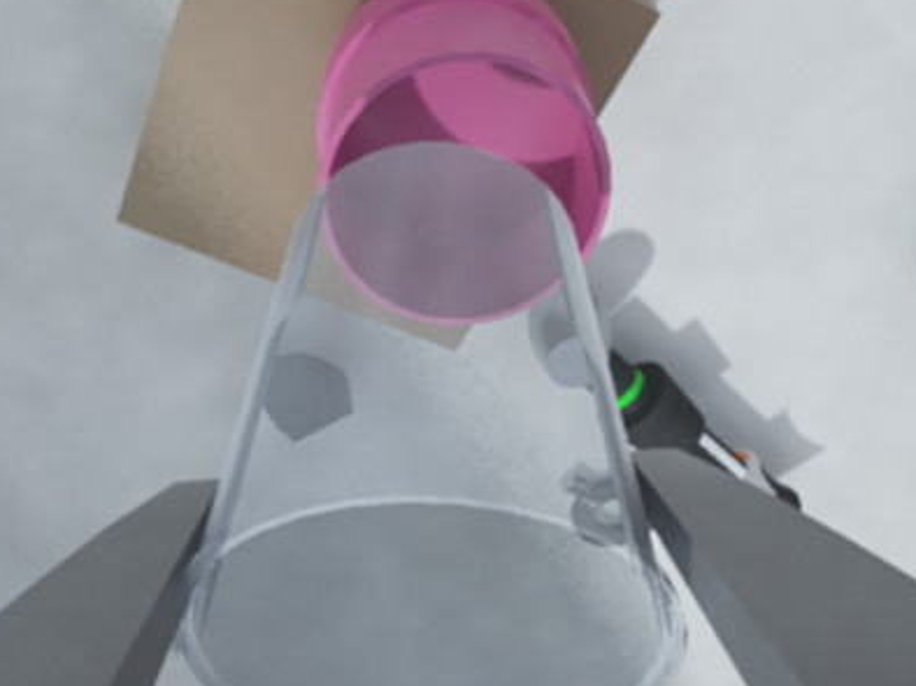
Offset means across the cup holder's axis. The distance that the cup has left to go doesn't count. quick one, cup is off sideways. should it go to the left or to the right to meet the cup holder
to the right
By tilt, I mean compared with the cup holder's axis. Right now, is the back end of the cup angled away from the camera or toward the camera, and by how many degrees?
Away from the camera, 6.3 degrees
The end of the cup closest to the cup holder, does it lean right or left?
It leans right.
